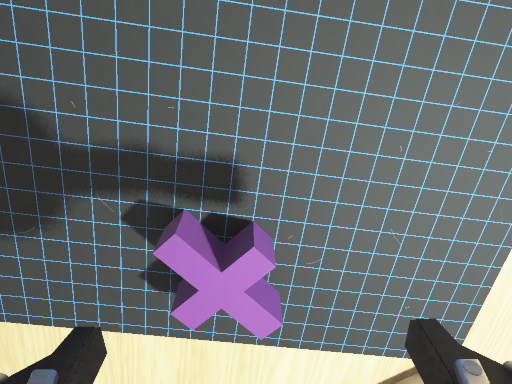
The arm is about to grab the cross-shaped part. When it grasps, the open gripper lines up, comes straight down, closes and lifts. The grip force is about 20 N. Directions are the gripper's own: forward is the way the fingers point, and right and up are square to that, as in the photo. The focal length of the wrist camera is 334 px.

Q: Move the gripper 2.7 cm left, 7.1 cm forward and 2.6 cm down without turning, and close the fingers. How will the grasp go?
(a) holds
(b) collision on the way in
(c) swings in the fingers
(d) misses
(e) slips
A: a

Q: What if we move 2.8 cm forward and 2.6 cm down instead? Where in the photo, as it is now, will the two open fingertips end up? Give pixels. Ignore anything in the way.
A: (141, 333) and (370, 327)

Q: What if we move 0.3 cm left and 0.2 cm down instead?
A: (95, 343) and (395, 336)

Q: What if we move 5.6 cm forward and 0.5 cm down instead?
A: (151, 256) and (356, 252)

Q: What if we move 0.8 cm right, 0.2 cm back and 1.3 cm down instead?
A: (133, 370) and (425, 363)

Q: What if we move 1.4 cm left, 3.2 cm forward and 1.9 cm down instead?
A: (110, 315) and (338, 309)

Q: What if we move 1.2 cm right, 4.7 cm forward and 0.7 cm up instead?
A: (167, 246) and (389, 241)

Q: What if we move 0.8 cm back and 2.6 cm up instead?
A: (75, 294) and (433, 286)
